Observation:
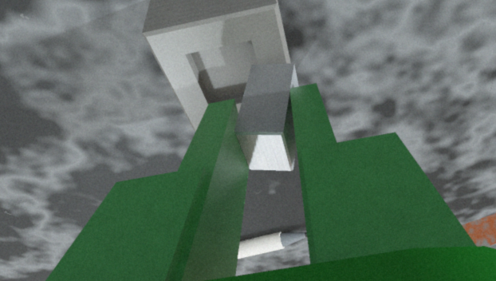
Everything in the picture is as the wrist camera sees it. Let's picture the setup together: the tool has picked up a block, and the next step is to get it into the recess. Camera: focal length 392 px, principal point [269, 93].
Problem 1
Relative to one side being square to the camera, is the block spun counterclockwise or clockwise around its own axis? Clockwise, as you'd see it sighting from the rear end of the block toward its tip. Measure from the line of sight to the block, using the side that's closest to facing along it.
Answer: counterclockwise

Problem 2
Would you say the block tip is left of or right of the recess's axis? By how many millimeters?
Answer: right, 16.8 mm

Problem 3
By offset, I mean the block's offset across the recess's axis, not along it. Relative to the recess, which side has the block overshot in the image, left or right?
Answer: Right

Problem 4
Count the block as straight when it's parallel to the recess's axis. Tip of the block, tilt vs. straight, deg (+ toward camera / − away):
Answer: 3°

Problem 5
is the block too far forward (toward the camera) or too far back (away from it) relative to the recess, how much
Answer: too far back, 2.9 mm

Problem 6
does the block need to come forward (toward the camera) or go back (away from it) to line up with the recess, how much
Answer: forward, 2.9 mm

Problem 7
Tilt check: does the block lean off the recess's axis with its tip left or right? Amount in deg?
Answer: right, 13 degrees

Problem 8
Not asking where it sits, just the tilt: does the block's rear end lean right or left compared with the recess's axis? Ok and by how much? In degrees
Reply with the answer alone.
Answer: left, 13 degrees
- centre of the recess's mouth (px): [229, 77]
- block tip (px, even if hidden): [277, 83]
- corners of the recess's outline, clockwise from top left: [185, 54], [251, 40], [268, 97], [210, 109]
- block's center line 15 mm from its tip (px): [271, 116]
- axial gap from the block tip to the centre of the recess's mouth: 1.8 mm
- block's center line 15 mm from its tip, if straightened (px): [282, 115]
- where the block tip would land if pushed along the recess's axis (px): [277, 79]
